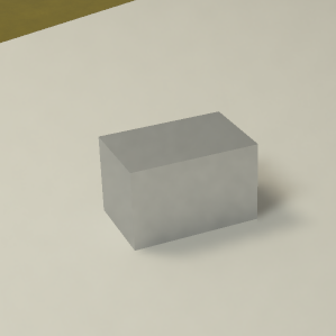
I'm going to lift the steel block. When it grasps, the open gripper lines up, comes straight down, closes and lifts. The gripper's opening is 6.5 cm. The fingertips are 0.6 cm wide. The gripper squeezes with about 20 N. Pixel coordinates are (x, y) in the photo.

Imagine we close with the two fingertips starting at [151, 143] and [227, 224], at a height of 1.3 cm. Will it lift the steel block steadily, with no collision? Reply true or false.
true
